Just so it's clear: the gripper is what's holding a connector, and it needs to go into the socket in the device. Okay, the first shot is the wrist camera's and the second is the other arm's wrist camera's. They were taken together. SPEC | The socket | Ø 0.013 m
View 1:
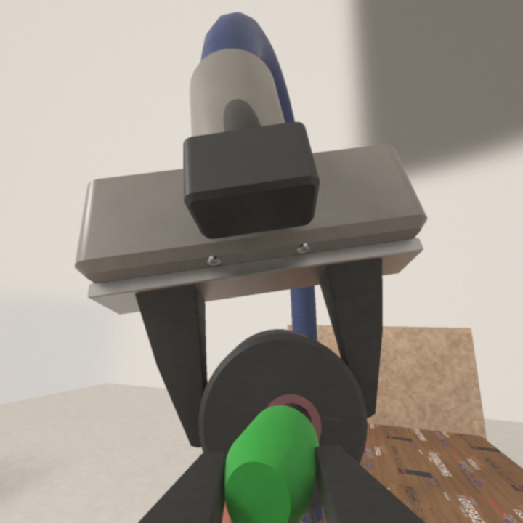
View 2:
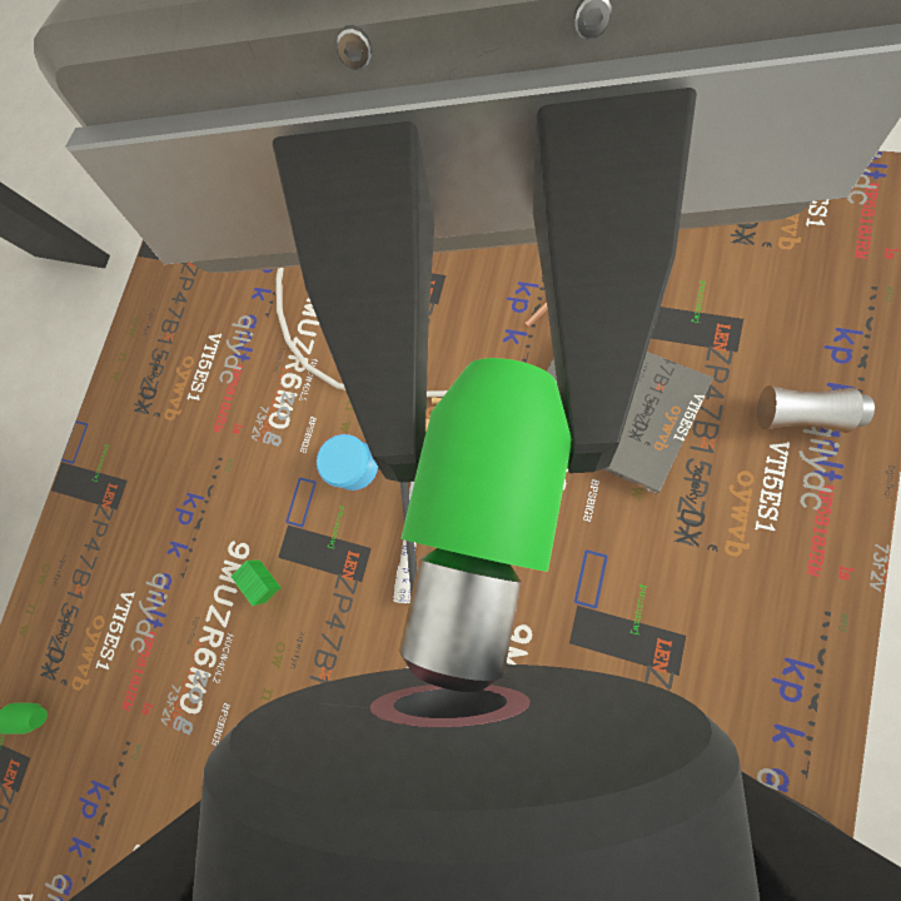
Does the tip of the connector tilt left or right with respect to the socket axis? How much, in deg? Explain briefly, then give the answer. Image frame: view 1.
Tip at (291, 424)
30 mm back along its center line: (266, 479)
If it were straight, that would be at (305, 485)
The difference has a component of 37.5 px left
At about 5.33 px/mm, that's 37.5 / 5.33 = 7.0 mm
Its back end leans asin(7.0 / 30) = 13° that way, so its tip points right
Answer: right, 13°

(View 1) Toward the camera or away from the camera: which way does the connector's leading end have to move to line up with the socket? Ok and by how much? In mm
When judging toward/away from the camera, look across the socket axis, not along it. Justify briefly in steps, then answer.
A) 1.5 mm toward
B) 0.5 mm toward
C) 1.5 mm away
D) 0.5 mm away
View 1: tip at (291, 424), socket at (291, 426)
View 2: tip at (447, 677), socket at (450, 701)
Let g be the gap along the axis, d the offset away from view 1's camera, and s the offset to the right in view 1
s ≈ 0.3 mm
In view 1 it looks -0.4 mm out along the axis: 0.34 g + 0.94 d = -0.4
In view 2 it looks 2.4 mm out along the axis: 0.97 g + 0.24 d - 0.01 s = 2.4
Solving: g = 2.8 mm, d = -1.5 mm
Answer: C

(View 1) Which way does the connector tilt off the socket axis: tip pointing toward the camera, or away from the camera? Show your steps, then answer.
Tip at (291, 424)
30 mm back along its center line: (266, 479)
If it were straight, that would be at (305, 485)
The difference has a component of 13.3 px toward the camera
At about 5.96 px/mm, that's 13.3 / 5.96 = 2.2 mm
Its back end leans asin(2.2 / 30) = 4° that way, so its tip points away from the camera
Answer: away
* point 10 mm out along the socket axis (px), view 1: (294, 440)
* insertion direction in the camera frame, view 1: [0.00, 0.18, 0.98]
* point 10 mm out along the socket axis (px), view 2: (448, 610)
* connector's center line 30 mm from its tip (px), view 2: (500, 426)
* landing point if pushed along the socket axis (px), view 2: (448, 705)
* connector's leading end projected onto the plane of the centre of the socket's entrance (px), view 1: (291, 420)

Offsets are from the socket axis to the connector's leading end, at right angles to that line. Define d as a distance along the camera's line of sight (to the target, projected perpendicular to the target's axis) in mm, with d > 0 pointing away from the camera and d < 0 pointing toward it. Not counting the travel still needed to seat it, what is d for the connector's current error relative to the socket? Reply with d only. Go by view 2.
-1.5

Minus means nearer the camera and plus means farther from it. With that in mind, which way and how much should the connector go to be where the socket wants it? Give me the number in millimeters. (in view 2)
+1.5 mm

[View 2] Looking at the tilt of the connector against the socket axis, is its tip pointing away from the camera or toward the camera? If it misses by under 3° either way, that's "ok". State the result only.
away

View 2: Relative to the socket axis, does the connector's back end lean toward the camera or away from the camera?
toward
